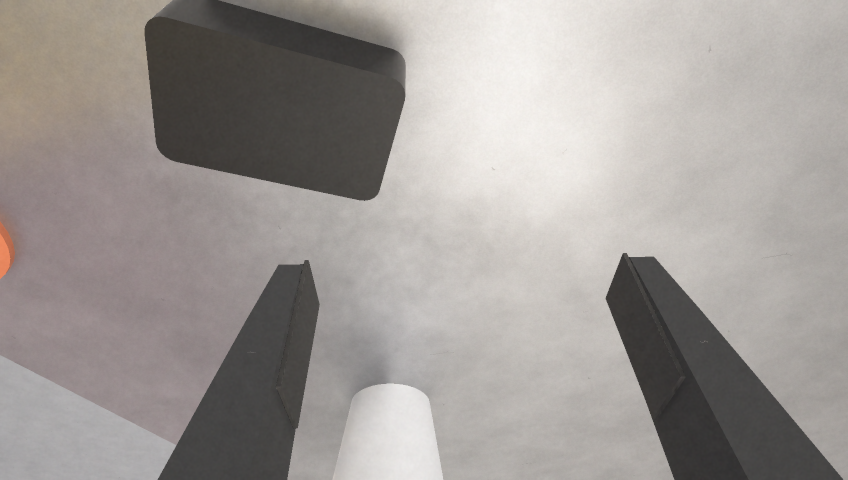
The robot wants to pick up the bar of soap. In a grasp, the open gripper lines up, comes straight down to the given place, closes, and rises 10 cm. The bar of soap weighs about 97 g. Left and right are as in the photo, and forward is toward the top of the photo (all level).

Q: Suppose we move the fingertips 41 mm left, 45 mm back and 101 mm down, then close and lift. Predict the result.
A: It slips out as the fingers close.

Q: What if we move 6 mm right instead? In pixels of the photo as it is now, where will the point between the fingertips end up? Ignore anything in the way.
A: (491, 279)

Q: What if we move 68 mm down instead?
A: (447, 126)

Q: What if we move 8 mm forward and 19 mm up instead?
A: (475, 325)

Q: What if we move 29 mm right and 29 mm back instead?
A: (565, 351)

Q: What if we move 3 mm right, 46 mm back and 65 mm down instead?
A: (451, 236)

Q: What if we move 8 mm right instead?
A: (501, 279)

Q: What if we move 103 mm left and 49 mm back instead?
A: (100, 399)
